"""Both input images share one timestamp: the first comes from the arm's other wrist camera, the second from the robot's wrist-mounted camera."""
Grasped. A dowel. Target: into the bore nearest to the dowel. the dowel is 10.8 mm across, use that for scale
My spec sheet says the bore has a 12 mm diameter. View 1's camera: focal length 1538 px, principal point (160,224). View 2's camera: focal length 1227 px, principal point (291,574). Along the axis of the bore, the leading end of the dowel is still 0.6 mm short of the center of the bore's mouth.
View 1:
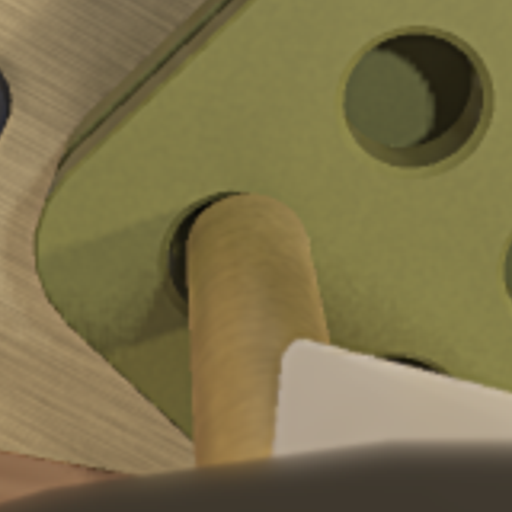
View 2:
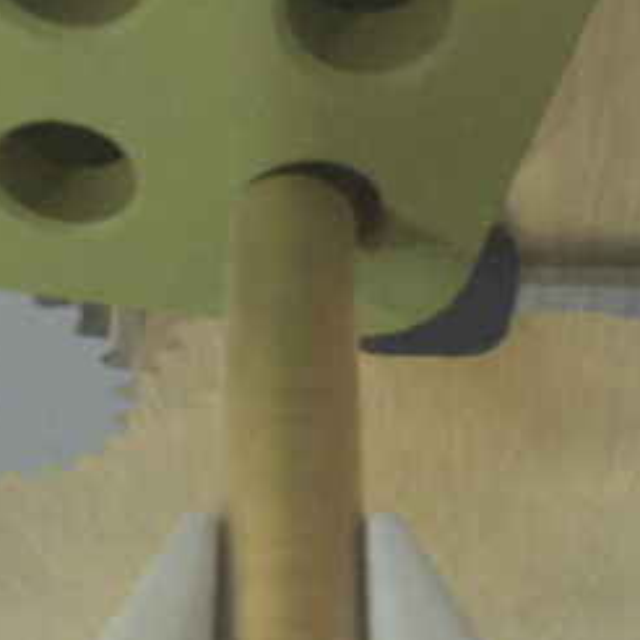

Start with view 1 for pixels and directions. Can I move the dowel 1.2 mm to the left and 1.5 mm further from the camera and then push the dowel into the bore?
Not yet. Tilt the dowel's rear end 2 degrees to the left and 5 degrees nearer to the camera, pivoting on its tip. Then make that move, and guide it straight in.
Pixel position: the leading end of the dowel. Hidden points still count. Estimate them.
(247,249)
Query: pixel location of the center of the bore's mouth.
(234,263)
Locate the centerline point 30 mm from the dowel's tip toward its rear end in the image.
(269,428)
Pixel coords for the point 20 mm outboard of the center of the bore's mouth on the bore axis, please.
(234,356)
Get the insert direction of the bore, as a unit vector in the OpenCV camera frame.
[0.04, -0.33, 0.94]
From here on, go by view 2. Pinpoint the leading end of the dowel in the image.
(291,223)
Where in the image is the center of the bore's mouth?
(314,218)
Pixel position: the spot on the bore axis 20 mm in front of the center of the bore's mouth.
(306,415)
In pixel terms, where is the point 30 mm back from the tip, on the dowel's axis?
(291,518)
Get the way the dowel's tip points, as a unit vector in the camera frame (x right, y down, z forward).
[0.00, -0.87, 0.50]
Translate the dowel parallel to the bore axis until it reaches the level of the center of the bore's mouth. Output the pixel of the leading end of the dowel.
(291,217)
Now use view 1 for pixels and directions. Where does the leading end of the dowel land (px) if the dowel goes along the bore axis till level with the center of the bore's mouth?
(247,247)
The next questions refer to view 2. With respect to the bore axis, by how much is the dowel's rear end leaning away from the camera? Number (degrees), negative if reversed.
-5
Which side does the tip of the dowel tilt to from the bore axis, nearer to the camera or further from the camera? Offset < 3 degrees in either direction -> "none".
Further
